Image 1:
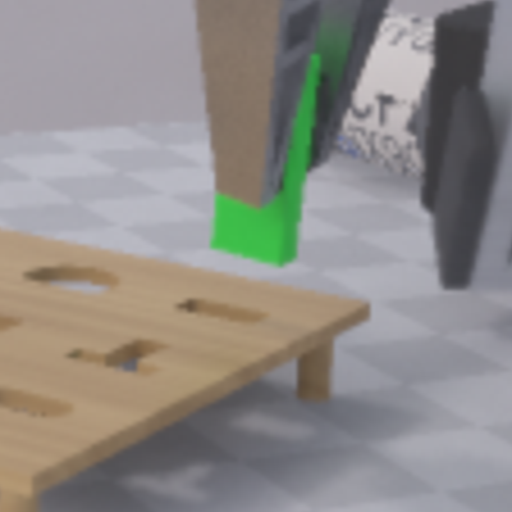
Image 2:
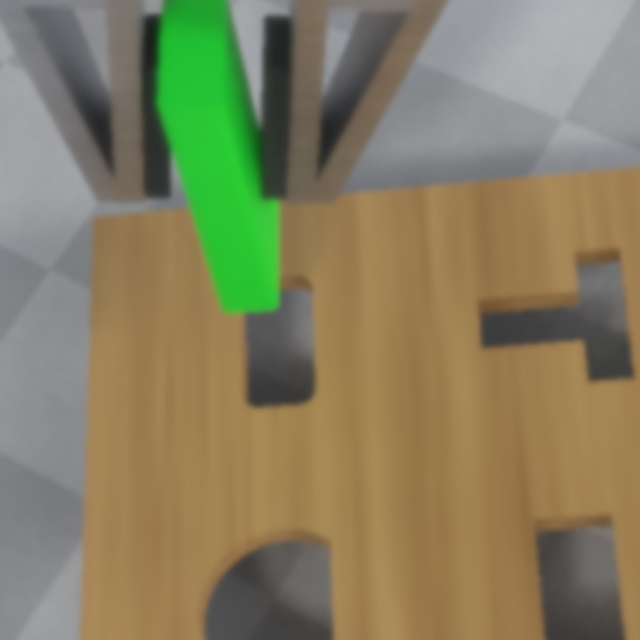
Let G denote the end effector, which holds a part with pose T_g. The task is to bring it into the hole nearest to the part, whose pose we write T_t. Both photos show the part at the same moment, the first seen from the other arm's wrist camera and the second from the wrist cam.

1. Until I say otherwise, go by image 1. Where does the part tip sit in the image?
(253, 253)
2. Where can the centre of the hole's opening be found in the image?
(221, 311)
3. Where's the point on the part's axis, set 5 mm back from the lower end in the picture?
(256, 219)
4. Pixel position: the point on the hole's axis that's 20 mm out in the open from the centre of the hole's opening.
(228, 173)
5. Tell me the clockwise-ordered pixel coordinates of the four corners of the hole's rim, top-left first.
(170, 307), (193, 297), (273, 314), (251, 325)
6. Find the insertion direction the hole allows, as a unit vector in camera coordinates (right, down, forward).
[-0.03, 0.96, 0.28]
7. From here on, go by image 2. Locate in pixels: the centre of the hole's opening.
(277, 340)
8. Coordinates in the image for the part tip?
(250, 255)
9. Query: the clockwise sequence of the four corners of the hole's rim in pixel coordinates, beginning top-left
(241, 280), (312, 274), (316, 403), (242, 409)
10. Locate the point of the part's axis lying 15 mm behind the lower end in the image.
(222, 154)
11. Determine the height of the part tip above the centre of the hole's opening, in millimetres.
8.9
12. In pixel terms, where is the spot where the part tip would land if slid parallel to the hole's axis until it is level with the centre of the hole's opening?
(265, 303)
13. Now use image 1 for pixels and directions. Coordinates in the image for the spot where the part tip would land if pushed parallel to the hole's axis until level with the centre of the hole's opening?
(249, 314)
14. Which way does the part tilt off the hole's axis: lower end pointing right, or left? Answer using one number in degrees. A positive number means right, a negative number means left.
-3
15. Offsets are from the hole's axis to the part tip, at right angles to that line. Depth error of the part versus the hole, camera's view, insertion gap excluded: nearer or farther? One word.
nearer
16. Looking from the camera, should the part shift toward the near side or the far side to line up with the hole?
Far side
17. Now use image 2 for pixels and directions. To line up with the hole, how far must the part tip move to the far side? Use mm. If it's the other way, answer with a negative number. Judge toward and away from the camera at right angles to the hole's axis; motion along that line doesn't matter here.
-4.0
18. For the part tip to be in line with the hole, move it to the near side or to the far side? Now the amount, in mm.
4.0 mm to the near side
